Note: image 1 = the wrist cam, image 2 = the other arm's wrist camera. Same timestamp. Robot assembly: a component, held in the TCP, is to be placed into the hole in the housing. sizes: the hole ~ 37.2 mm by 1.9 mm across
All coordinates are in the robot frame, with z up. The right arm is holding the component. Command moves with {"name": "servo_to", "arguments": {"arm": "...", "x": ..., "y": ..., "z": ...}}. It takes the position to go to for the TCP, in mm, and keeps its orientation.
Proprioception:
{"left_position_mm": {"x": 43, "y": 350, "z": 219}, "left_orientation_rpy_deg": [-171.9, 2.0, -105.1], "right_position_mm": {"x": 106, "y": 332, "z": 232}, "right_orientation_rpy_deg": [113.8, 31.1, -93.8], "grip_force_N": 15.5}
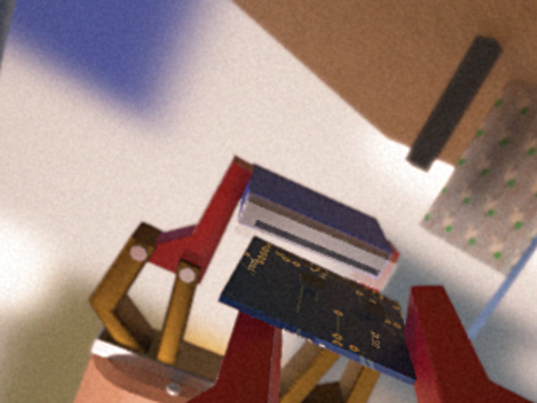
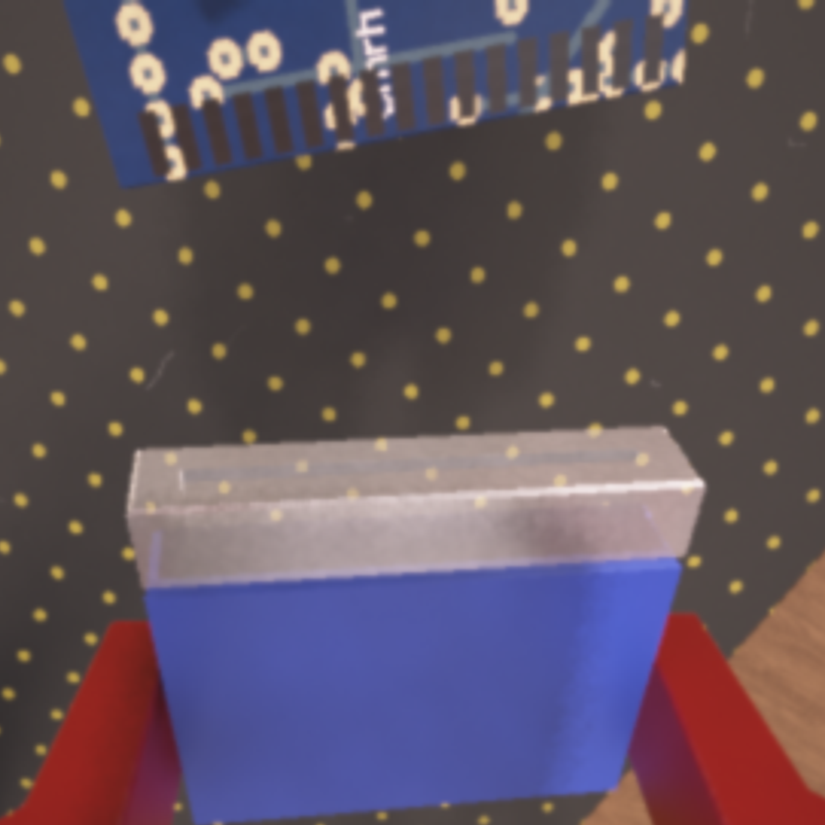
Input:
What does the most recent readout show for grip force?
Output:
15.5 N
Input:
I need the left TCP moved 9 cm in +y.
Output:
{"name": "servo_to", "arguments": {"arm": "left", "x": 43, "y": 440, "z": 219}}
